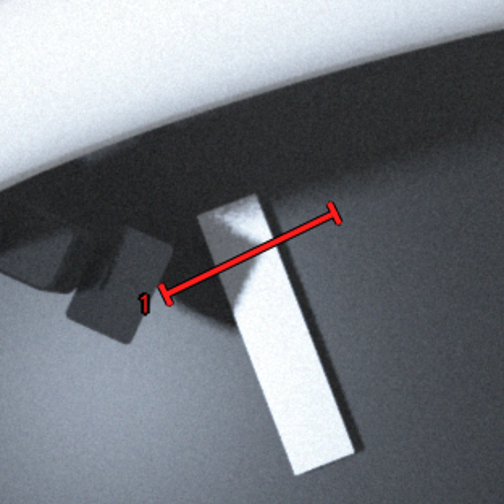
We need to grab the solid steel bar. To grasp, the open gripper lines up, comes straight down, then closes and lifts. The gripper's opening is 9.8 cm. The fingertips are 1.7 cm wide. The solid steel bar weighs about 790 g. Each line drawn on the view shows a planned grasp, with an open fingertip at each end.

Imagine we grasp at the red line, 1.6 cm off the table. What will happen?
It swings in the fingers, since they grip too far from its center of mass.
